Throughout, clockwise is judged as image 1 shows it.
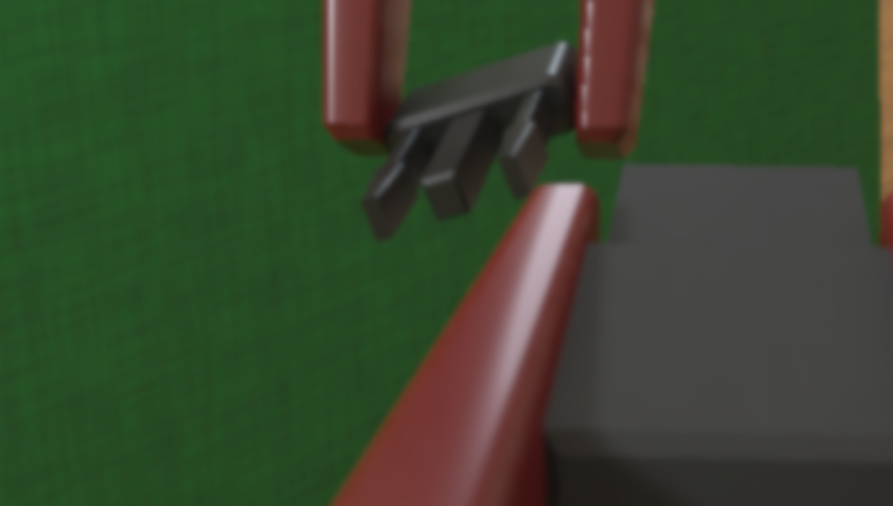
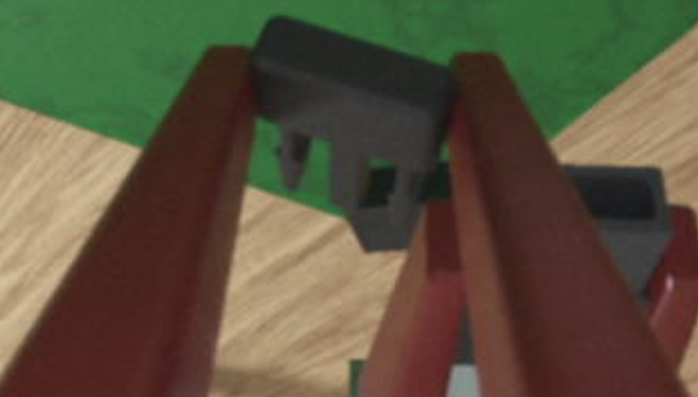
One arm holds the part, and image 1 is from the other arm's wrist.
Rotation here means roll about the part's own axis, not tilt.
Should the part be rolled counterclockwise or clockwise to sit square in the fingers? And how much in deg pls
19° clockwise
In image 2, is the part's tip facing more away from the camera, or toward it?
away
